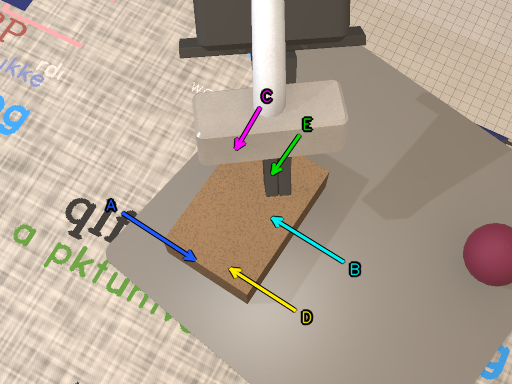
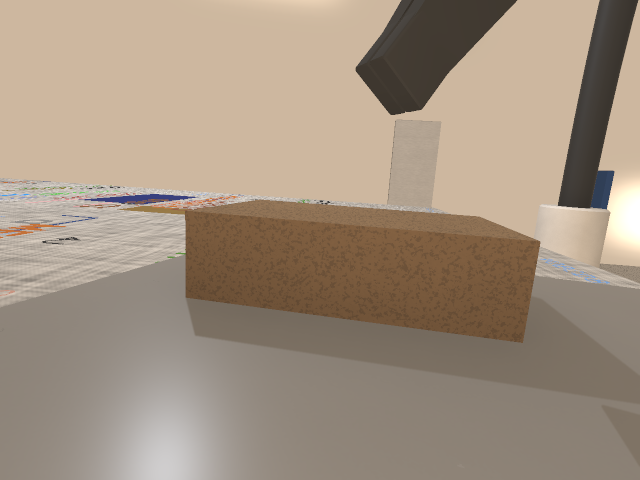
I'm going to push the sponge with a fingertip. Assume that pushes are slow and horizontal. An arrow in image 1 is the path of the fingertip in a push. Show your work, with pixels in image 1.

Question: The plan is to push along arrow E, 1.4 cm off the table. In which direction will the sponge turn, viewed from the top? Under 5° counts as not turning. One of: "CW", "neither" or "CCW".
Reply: Center of mass: (247, 212)
Path: (299, 135) to (272, 173)
Looking along the push, its line passes 0.2 cm right of the center of mass.
That leaves almost no lever to turn it.
Answer: neither
